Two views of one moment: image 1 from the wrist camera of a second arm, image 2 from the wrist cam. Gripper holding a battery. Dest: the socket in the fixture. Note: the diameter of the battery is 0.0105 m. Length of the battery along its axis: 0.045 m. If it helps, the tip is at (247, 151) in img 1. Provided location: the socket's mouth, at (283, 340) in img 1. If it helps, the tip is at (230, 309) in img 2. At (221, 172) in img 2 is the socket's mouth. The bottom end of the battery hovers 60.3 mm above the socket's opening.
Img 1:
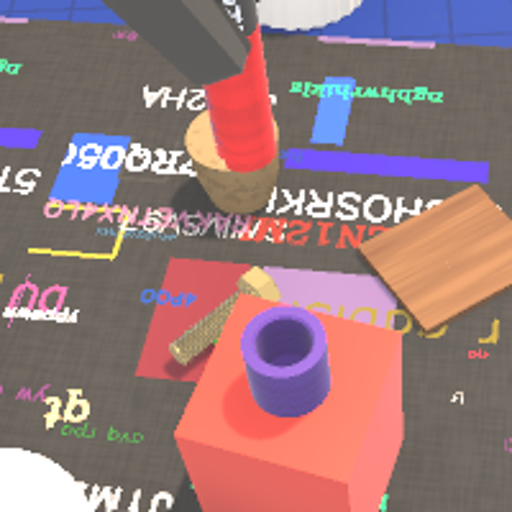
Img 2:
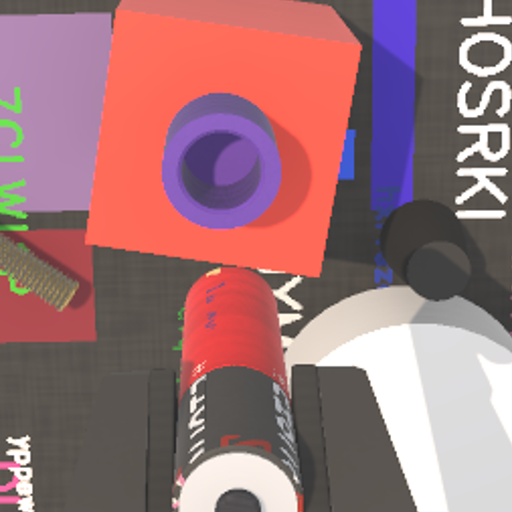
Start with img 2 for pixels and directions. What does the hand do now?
It's lined up and straight, so push it straight in.
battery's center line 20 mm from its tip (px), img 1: (231, 63)
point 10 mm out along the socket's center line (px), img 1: (278, 315)
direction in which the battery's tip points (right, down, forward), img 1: [0.05, 0.57, 0.82]
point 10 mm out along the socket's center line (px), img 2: (222, 188)
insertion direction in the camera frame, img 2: [0.03, -0.25, 0.97]
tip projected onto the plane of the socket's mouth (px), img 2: (223, 174)
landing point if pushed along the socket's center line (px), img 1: (281, 342)
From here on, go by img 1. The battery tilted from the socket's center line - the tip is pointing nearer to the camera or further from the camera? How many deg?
0°
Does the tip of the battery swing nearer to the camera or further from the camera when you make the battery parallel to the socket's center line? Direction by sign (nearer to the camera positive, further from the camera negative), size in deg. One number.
0
